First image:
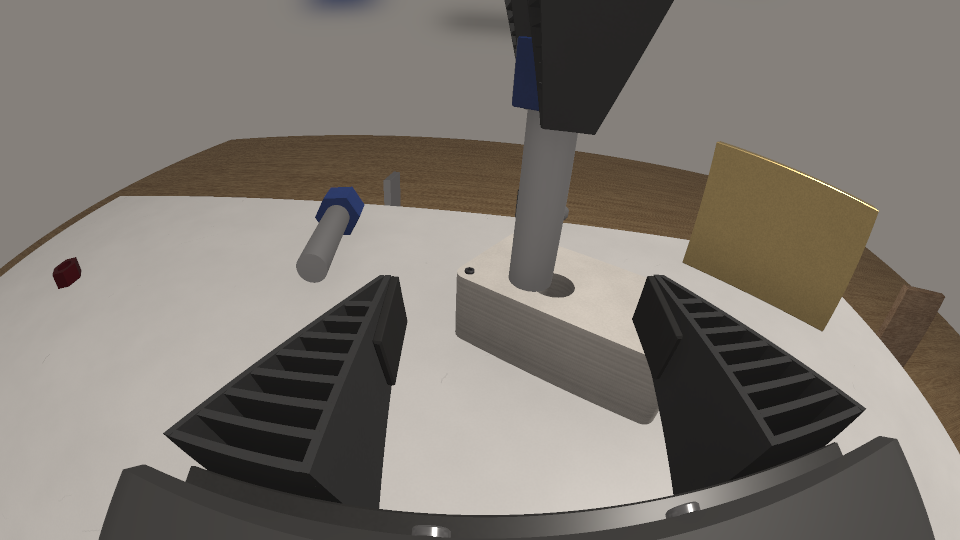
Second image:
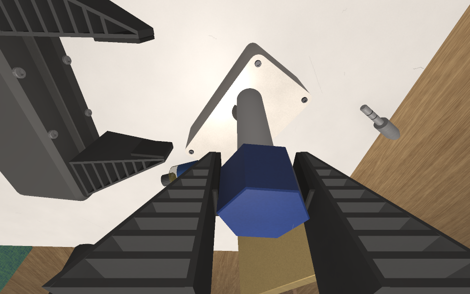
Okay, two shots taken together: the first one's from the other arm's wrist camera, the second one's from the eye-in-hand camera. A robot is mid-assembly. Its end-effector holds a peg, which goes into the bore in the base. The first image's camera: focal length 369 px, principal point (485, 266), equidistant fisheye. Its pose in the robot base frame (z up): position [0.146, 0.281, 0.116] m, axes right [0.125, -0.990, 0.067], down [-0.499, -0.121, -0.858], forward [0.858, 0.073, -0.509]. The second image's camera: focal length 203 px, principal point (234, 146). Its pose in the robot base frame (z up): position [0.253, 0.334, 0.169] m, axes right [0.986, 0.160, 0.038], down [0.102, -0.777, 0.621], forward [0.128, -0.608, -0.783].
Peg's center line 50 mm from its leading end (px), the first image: (547, 163)
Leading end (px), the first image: (530, 278)
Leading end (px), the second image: (249, 100)
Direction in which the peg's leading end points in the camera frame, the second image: [0.00, -0.62, 0.78]
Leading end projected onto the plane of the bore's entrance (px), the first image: (529, 279)
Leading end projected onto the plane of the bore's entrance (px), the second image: (249, 100)
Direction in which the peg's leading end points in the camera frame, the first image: [-0.07, 0.84, 0.54]
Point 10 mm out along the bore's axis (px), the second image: (245, 118)
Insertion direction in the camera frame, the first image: [-0.07, 0.86, 0.51]
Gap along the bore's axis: 0.5 mm
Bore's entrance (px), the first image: (552, 284)
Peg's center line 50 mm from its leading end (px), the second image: (254, 142)
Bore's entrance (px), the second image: (244, 111)
